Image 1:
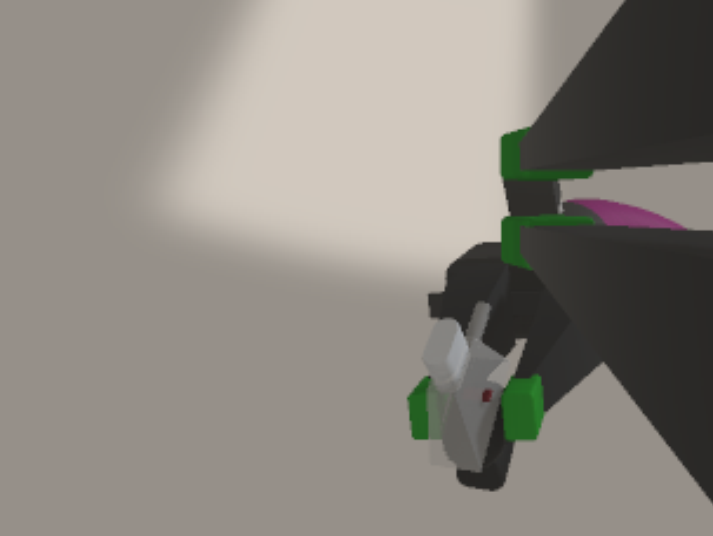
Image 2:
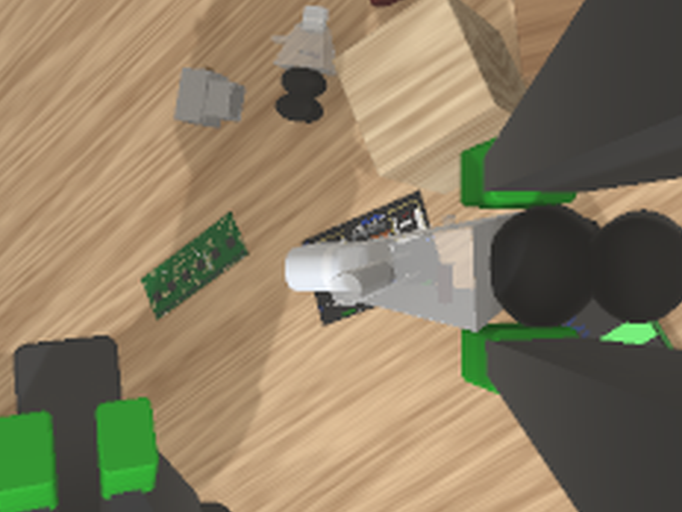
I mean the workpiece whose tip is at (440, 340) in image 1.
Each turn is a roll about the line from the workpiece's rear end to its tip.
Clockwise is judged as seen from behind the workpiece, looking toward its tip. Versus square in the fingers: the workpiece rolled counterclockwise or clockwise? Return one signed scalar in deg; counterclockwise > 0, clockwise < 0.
+7
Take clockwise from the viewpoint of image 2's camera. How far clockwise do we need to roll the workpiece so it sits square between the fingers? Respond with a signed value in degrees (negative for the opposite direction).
+7
